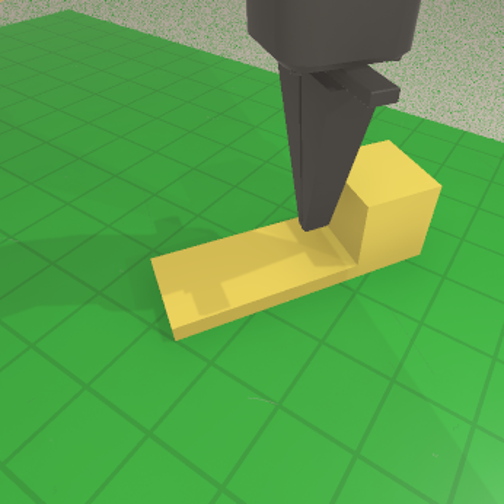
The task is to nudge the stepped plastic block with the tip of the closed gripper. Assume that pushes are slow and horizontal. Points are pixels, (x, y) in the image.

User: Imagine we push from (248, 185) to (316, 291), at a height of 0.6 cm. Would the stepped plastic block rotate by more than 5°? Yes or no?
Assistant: Yes

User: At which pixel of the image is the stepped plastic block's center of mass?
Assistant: (338, 224)

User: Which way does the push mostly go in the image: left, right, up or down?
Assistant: down
